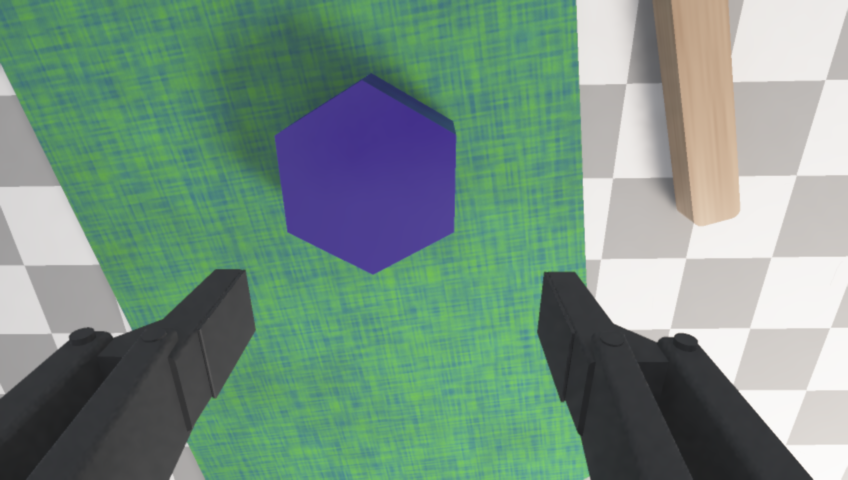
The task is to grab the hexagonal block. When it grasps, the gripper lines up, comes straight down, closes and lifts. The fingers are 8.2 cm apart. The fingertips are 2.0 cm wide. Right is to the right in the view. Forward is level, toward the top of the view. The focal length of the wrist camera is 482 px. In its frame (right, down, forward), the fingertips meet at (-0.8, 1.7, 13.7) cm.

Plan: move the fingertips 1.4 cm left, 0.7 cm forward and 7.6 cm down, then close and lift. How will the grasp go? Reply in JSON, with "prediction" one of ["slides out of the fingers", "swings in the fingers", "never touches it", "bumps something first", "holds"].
{"prediction": "never touches it"}

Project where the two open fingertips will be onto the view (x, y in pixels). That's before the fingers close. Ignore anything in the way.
(278, 193) and (472, 194)

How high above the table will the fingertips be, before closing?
3.5 cm
